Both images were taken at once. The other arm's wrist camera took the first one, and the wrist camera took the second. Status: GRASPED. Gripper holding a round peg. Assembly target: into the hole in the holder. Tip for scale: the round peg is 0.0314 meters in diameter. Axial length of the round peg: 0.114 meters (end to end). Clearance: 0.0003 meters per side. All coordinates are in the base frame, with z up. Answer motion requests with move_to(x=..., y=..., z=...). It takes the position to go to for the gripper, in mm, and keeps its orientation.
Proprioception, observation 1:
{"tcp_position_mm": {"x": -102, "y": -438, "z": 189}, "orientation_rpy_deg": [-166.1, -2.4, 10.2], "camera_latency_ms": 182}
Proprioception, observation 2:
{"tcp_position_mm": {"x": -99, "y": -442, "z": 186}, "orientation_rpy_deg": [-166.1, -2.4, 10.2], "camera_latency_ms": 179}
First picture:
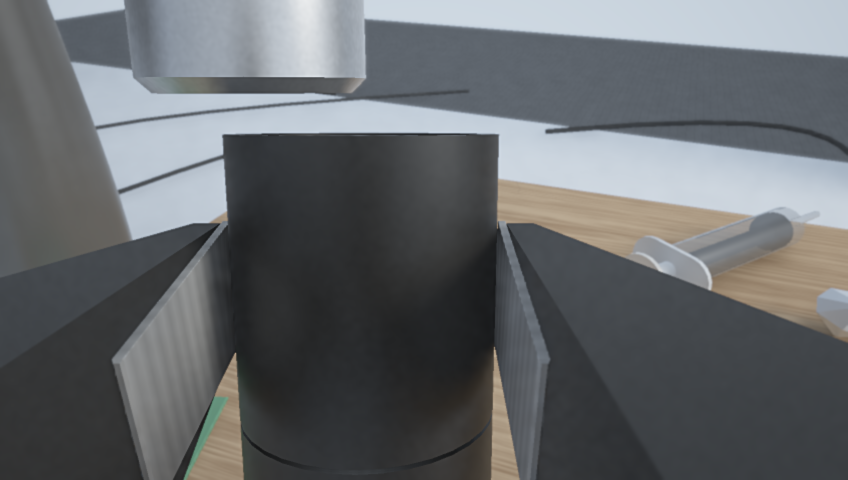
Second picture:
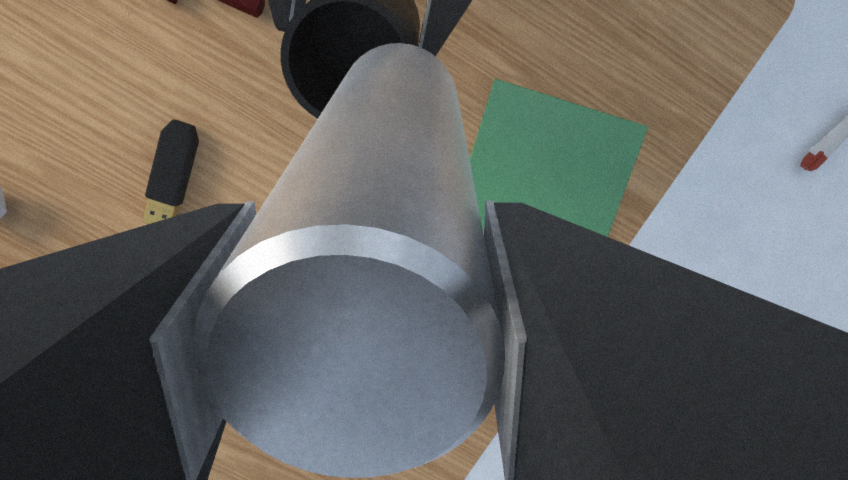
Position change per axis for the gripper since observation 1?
{"x": 3, "y": -4, "z": -3}
